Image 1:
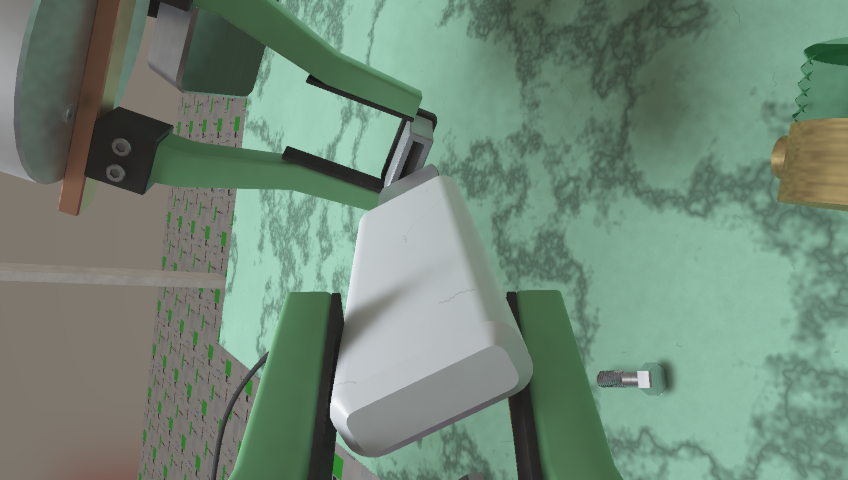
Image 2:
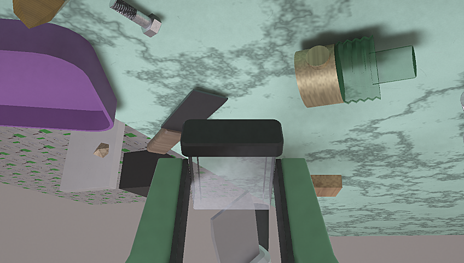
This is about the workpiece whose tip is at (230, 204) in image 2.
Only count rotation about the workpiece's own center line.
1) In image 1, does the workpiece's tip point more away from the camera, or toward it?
away

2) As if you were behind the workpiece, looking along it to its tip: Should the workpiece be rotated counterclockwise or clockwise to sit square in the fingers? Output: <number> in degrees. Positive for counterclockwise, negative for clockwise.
-27

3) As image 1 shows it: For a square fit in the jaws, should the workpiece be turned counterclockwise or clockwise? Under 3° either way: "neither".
clockwise
